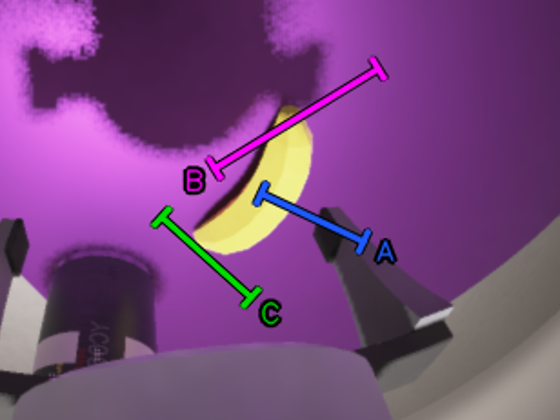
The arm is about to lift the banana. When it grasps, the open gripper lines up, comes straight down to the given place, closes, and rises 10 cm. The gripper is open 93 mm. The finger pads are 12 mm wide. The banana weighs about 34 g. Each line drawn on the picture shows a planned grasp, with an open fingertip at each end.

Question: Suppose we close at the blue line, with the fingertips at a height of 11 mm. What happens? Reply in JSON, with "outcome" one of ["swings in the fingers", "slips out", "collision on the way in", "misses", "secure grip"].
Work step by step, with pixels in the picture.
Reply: Open fingertips: [261, 193] and [363, 241]
Way in: a finger hits the banana at [266, 210].
Answer: {"outcome": "collision on the way in"}
